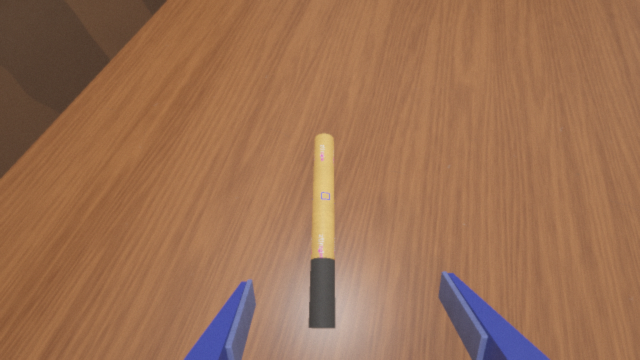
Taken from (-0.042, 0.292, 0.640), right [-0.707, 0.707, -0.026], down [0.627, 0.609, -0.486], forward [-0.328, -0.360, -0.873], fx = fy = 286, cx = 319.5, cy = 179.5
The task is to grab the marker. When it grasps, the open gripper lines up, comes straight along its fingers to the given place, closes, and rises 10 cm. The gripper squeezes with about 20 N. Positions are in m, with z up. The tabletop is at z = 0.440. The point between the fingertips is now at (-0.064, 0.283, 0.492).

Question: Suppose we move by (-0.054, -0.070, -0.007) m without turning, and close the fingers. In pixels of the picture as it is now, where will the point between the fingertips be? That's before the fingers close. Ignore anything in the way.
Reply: (324, 149)

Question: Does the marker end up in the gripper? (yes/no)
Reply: no

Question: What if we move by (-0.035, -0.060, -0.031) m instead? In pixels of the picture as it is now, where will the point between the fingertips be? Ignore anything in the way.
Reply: (314, 193)

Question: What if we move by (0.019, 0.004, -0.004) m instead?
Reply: (324, 326)

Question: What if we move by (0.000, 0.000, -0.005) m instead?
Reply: (346, 289)

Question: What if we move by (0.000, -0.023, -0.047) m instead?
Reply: (316, 272)

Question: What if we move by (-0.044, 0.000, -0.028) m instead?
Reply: (392, 242)
